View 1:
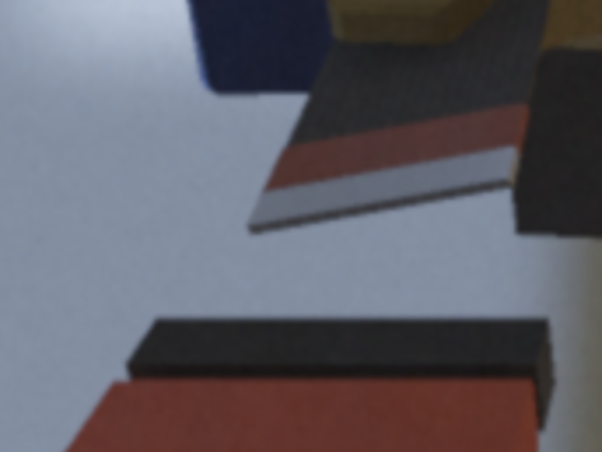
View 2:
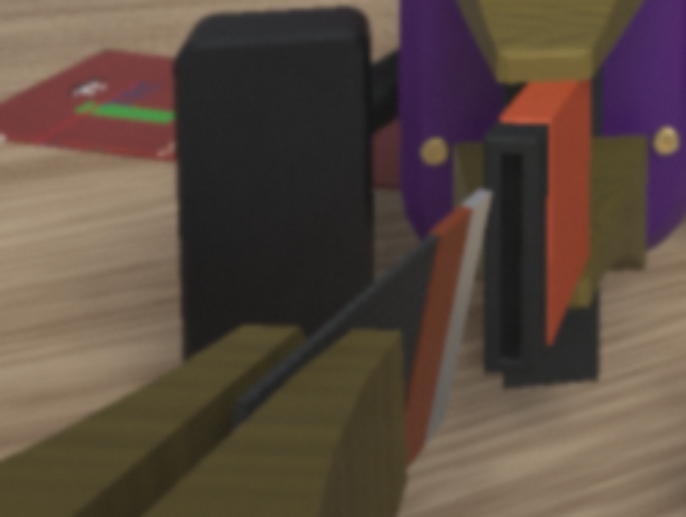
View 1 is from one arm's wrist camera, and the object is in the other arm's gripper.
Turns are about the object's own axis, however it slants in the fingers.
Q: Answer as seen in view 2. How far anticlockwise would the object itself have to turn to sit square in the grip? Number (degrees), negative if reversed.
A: 11

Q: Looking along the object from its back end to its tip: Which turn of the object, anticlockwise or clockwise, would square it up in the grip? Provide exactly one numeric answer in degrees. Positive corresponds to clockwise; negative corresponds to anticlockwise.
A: -11

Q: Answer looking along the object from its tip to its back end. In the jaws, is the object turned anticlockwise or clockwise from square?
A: Anticlockwise
